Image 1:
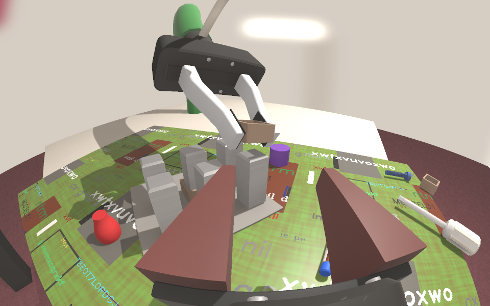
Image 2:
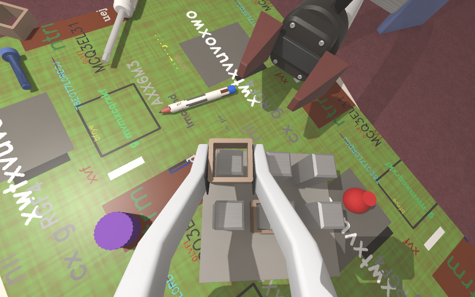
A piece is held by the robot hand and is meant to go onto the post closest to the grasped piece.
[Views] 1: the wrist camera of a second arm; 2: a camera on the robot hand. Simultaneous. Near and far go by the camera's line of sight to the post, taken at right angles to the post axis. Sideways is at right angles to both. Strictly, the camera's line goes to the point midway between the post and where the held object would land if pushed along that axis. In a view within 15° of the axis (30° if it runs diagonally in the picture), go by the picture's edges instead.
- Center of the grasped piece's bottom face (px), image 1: (250,139)
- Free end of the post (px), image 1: (252,153)
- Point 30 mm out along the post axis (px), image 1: (253,123)
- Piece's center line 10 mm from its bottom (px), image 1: (251,128)
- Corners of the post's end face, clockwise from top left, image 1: (238,152), (254,148), (266,154), (250,159)
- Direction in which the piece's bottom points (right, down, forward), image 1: [-0.09, 0.96, 0.28]
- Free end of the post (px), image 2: (230,161)
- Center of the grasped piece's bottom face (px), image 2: (231,163)
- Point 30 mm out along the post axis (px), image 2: (236,150)
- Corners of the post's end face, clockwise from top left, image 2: (220,150), (241,151), (241,172), (219,171)
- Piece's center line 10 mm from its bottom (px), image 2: (230,161)
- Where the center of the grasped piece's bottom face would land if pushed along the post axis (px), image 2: (229,167)
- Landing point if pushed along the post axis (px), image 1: (250,151)
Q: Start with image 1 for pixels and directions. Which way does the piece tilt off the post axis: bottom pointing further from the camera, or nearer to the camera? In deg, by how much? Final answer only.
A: 9° nearer
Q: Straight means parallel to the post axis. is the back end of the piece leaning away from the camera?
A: yes
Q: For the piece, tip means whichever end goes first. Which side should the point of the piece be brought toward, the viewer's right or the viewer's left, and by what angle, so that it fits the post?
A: The viewer's right, 5°
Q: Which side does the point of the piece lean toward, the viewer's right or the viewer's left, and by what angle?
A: The viewer's left, 5°
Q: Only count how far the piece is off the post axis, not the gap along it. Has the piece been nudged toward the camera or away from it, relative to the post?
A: Away from it
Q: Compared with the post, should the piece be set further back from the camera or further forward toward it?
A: Further forward
